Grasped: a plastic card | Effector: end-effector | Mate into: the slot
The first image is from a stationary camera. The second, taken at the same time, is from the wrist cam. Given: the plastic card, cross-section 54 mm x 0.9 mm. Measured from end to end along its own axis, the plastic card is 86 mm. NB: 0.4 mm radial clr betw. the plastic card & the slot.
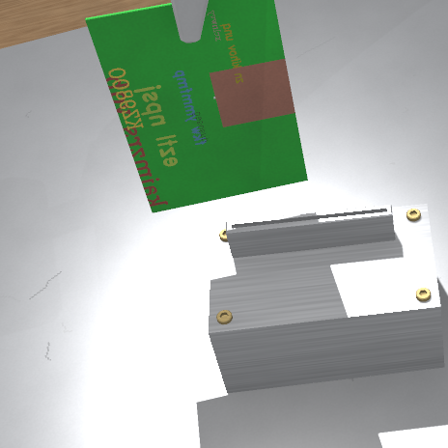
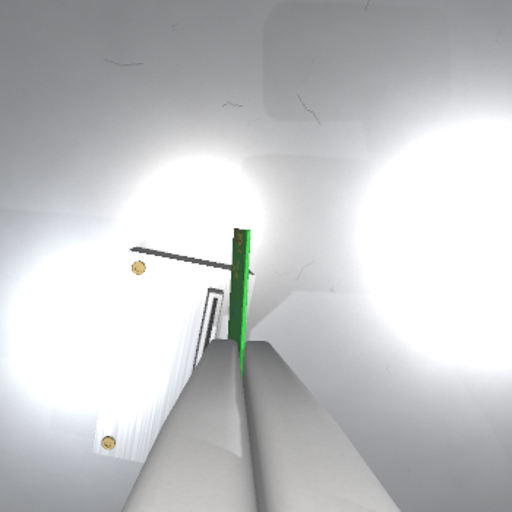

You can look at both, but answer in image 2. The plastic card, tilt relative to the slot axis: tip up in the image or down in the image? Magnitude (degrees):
0°

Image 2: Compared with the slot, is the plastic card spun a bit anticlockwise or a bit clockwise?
anticlockwise

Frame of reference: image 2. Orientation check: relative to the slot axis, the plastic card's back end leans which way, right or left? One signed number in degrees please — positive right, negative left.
-1

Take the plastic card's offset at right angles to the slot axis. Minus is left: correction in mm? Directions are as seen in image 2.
-10 mm

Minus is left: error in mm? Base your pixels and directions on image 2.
10 mm

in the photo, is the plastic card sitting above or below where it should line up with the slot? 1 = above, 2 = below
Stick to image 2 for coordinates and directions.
1

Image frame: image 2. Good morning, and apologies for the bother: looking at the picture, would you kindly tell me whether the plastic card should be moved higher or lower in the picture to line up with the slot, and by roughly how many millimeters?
Lower, by 24 mm
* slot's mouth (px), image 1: [309, 218]
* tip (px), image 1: [231, 196]
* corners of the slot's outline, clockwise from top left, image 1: [232, 224], [385, 208], [385, 211], [232, 228]
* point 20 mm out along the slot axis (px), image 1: [302, 179]
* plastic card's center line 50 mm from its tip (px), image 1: [203, 91]
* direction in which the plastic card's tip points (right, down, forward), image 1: [0.01, 0.67, 0.74]
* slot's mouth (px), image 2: [200, 373]
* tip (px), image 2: [230, 308]
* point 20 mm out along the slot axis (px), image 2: [201, 386]
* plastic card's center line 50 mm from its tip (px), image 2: [235, 331]
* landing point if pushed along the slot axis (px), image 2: [229, 305]
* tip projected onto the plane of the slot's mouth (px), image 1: [235, 215]

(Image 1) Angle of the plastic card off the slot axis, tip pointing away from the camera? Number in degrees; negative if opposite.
1

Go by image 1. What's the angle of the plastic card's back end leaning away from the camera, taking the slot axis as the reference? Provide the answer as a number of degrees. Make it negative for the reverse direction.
-1
